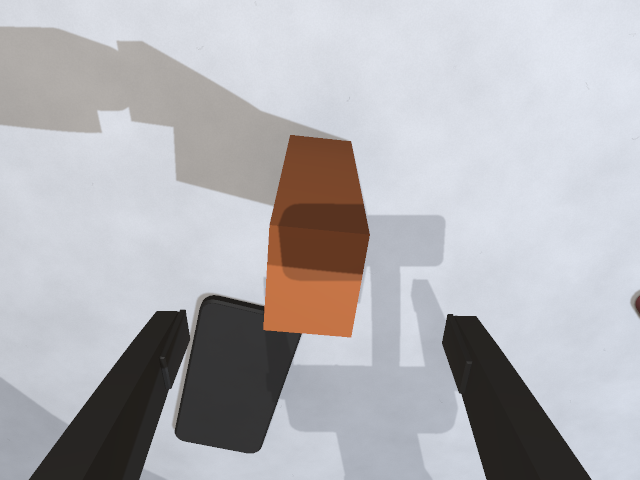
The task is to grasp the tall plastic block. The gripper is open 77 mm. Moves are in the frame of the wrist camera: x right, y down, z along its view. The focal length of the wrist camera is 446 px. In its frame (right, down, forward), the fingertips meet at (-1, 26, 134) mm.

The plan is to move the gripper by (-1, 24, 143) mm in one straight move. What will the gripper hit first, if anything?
Nothing

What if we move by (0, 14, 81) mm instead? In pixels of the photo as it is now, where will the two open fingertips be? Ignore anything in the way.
(238, 322) and (397, 324)

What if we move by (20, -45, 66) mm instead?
(276, 195) and (448, 198)

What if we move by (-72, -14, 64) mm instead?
(69, 266) and (242, 269)

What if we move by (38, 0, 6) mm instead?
(315, 320) and (560, 324)
